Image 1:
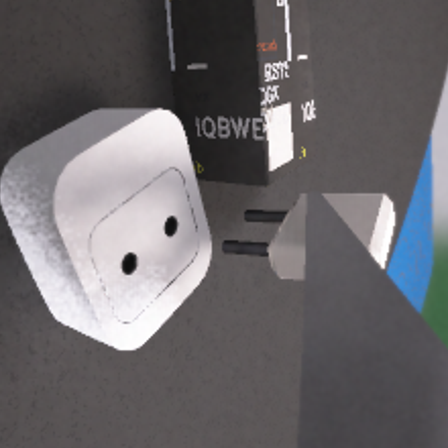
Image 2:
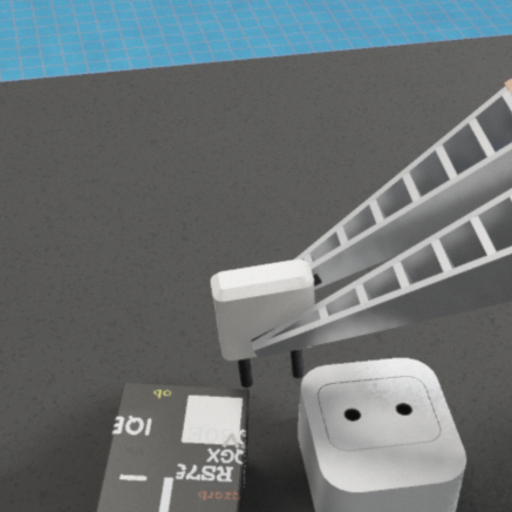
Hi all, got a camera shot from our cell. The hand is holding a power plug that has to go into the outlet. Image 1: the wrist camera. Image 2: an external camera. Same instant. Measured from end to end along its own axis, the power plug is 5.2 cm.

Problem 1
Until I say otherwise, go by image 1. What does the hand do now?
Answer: Tilt the power plug's back end 5 degrees down in the image and 4 degrees closer to the camera, pivoting on its leading end. Move the power plug 0.0092 m down in the image and 0.0387 m closer to the camera. Then push it straight in.
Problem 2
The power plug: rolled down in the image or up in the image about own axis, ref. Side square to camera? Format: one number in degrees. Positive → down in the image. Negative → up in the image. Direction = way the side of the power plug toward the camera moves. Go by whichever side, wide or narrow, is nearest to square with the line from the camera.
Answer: 36
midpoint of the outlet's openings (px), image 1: [151, 244]
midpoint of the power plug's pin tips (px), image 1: [235, 230]
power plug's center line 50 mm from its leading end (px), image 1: [381, 236]
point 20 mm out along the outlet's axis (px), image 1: [210, 257]
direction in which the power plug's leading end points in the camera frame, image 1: [-0.90, 0.03, 0.43]
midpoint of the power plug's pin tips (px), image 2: [272, 379]
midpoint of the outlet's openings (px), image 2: [378, 412]
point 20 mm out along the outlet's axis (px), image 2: [383, 372]
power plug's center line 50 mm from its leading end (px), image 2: [261, 278]
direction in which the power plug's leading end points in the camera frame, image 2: [0.06, 0.76, 0.65]
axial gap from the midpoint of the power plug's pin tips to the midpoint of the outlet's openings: 0.0030 m
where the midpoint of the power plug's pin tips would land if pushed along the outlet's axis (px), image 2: [272, 385]
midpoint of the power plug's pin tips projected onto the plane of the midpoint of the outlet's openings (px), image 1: [228, 229]
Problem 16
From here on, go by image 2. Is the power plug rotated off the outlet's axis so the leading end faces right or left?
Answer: right
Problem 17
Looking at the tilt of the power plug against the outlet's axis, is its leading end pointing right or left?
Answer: right
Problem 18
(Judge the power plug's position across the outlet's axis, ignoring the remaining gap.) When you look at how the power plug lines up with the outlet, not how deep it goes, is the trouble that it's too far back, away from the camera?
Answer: Yes
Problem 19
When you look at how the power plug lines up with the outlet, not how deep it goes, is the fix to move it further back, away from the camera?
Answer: No
